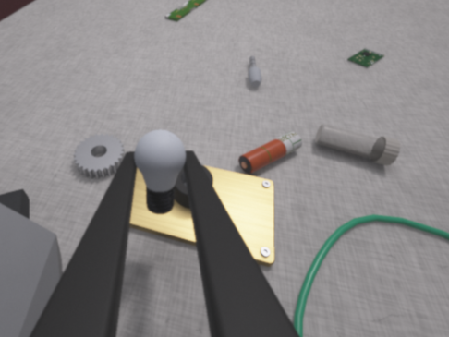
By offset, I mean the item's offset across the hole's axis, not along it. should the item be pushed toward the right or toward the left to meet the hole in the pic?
toward the right
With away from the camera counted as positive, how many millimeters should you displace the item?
32 mm
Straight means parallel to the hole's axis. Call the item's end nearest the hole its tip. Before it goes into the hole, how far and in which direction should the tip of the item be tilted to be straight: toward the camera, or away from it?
19° away from the camera
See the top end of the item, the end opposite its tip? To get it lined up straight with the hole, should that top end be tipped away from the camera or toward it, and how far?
Toward the camera, 19 degrees.
